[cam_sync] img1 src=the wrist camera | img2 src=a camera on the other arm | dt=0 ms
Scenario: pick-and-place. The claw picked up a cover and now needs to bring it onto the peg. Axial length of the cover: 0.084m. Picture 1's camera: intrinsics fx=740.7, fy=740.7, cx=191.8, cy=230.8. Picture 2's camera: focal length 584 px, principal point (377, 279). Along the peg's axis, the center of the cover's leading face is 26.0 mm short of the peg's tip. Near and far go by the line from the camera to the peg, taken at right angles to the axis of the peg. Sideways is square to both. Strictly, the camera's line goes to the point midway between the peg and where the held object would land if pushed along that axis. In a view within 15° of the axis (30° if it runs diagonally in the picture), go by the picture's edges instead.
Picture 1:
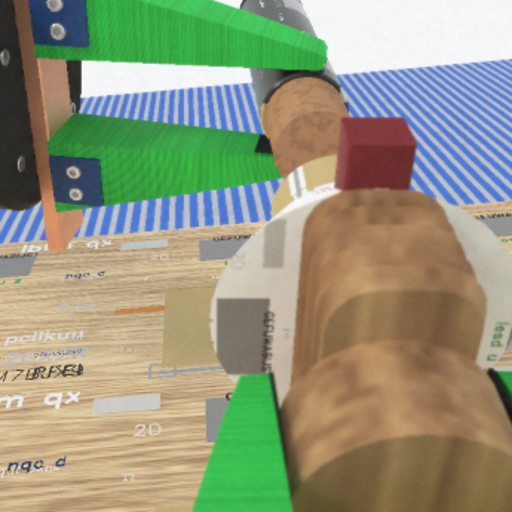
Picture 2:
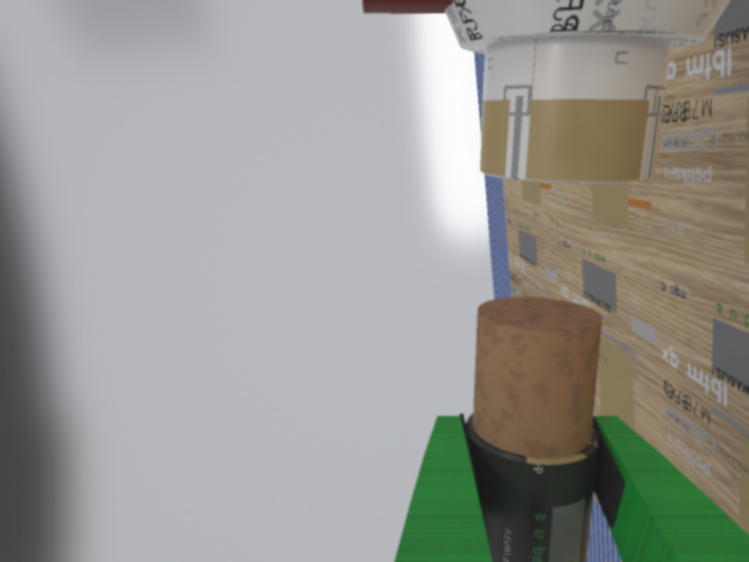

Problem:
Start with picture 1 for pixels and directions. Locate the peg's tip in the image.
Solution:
(317, 151)
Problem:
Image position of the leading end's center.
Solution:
(334, 211)
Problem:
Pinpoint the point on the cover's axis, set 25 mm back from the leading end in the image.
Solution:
(350, 273)
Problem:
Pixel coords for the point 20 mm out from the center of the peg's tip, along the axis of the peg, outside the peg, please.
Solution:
(329, 188)
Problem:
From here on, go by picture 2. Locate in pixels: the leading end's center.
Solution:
(562, 173)
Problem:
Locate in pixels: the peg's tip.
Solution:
(538, 312)
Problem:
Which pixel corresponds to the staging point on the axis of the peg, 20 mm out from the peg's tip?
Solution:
(545, 207)
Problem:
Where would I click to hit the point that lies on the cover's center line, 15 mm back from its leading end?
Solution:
(570, 86)
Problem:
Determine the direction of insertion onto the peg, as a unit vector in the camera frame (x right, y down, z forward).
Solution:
[0.00, 0.97, 0.23]
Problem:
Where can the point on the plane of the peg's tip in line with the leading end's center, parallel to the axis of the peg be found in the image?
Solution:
(552, 311)
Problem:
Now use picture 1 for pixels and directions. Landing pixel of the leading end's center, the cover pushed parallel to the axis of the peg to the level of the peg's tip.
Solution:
(317, 161)
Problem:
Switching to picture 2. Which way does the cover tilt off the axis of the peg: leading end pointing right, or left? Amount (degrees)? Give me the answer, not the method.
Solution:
1 deg left
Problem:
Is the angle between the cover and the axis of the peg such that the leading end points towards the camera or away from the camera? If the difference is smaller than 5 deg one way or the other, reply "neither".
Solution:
neither
